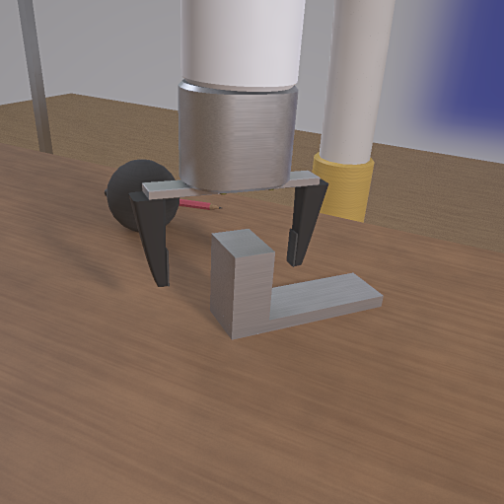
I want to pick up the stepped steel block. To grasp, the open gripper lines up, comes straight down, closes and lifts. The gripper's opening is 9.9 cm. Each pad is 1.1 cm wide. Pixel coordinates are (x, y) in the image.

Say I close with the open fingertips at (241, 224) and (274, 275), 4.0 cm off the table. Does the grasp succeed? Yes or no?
No
